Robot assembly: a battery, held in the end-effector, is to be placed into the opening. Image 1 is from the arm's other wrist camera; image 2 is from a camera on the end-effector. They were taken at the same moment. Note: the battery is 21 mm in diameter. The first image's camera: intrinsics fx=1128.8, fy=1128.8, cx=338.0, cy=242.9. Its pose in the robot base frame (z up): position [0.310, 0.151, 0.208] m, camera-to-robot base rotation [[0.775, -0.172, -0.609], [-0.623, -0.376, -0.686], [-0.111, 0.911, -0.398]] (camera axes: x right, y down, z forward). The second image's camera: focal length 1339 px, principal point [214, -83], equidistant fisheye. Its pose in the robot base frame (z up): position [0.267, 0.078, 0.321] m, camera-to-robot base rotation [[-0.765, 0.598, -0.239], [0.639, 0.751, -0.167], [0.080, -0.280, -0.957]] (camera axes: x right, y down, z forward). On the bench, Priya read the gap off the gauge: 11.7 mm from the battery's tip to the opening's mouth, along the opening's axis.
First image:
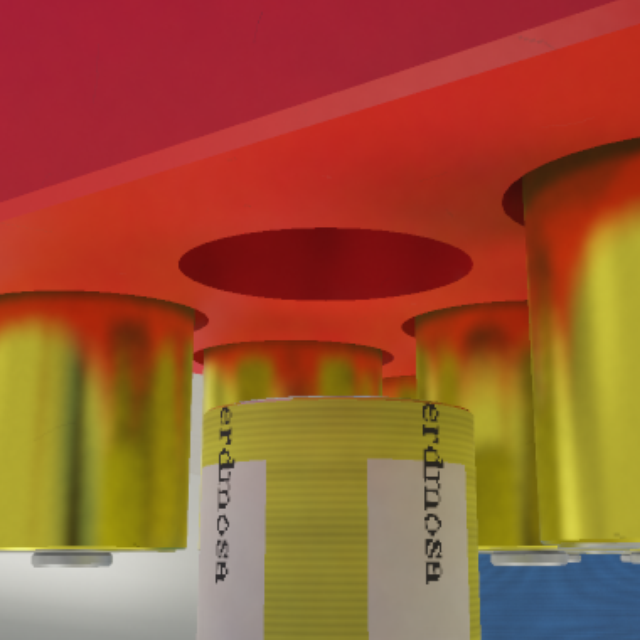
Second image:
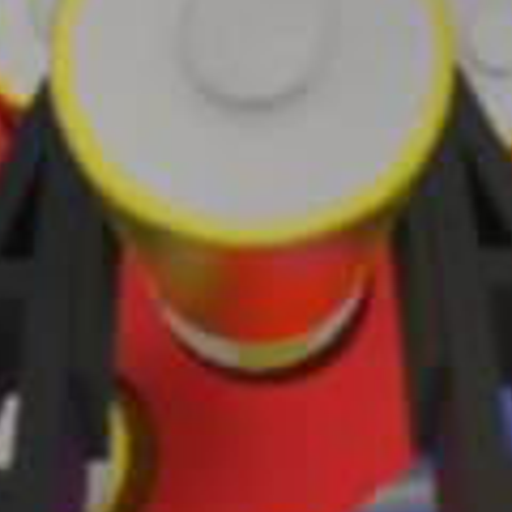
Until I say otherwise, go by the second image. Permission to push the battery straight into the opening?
Yes. It's lined up and straight, so guide it straight in.
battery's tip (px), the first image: [338, 412]
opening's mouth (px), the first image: [325, 268]
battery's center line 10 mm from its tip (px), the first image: [338, 544]
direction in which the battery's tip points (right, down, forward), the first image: [0.00, -0.96, 0.27]
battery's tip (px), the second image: [256, 266]
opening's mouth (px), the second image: [265, 279]
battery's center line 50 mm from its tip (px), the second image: [253, 143]
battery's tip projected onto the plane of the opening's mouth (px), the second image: [256, 283]
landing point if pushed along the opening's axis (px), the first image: [338, 267]
